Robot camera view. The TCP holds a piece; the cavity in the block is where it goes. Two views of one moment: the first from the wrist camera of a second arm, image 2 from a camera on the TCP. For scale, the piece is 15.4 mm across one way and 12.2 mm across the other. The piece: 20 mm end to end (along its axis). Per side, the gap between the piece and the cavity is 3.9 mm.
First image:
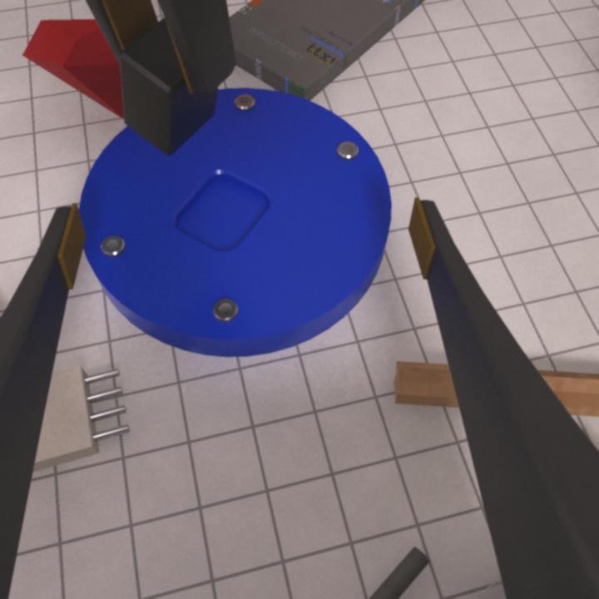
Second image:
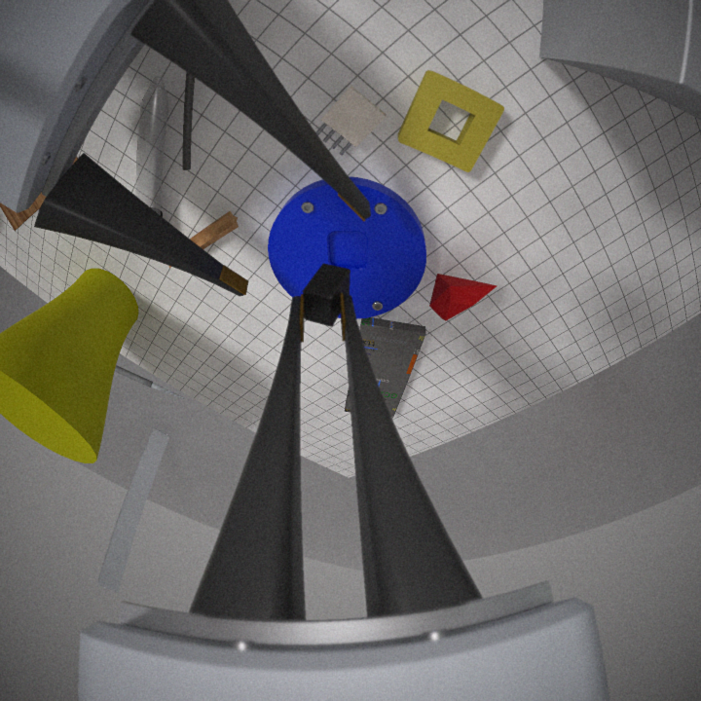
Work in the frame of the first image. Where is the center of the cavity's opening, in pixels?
(222, 209)

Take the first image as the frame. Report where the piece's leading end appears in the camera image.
(170, 119)

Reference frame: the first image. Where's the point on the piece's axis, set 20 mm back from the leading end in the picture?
(172, 50)

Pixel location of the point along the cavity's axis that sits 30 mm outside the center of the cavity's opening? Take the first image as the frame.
(210, 131)

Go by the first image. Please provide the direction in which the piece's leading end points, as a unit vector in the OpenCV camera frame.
[-0.21, 0.35, 0.91]

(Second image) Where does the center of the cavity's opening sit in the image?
(347, 251)

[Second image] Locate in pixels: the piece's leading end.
(336, 280)

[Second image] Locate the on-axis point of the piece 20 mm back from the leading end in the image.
(317, 309)

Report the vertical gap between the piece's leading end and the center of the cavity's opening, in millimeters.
43.4 mm

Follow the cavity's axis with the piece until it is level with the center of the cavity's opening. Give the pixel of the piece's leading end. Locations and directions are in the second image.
(347, 232)

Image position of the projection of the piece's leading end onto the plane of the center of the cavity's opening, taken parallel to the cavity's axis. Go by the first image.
(197, 237)

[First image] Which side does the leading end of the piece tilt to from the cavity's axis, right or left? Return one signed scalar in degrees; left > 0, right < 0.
10

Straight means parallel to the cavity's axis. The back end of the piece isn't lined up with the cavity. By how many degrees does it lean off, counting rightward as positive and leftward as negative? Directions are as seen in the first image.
+10°

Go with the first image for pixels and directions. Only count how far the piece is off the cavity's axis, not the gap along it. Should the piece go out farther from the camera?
Yes

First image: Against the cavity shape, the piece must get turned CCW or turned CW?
CCW

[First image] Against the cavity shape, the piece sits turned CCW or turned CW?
CW

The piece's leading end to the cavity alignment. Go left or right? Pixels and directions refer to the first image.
right

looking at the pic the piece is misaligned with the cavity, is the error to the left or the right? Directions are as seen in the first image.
to the left

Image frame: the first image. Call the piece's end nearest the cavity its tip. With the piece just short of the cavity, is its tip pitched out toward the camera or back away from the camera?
Back away from the camera

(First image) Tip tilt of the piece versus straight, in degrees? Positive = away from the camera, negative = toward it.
+10°

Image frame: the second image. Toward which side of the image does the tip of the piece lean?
Right

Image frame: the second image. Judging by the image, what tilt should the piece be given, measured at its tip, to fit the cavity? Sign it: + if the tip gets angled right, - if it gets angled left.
-14°
